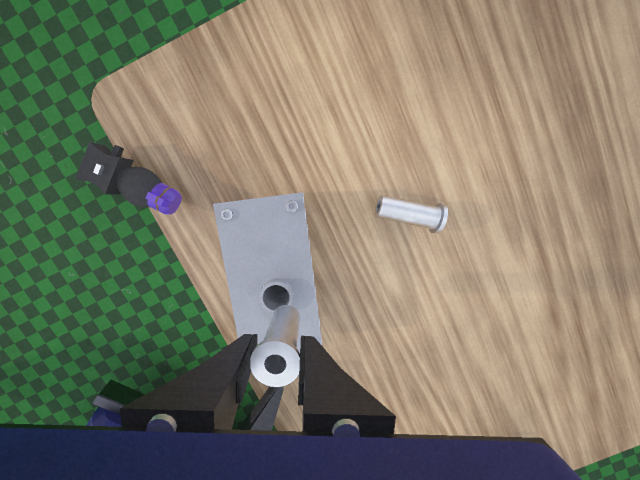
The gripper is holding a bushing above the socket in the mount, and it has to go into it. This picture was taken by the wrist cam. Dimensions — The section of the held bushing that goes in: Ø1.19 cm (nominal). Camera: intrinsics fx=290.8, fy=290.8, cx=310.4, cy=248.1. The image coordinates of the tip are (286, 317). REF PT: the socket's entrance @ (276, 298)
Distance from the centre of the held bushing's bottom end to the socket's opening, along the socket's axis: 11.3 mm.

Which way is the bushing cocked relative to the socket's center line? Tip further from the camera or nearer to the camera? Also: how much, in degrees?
Nearer, 2°

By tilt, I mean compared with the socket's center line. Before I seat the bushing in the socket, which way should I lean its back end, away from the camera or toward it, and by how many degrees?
Toward the camera, by 2 degrees.

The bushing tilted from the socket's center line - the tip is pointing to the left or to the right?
Right

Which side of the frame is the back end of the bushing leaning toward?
Left

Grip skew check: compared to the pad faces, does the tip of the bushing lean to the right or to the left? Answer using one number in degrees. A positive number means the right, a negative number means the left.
2

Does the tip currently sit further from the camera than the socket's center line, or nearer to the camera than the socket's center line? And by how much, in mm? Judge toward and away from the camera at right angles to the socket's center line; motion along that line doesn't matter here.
Further, 3.4 mm
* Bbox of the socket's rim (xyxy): [262, 285, 289, 310]
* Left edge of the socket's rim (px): (262, 295)
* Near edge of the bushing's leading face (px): (289, 305)
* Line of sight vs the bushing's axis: 26°
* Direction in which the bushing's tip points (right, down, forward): [0.02, -0.21, 0.98]
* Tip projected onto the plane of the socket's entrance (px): (288, 307)
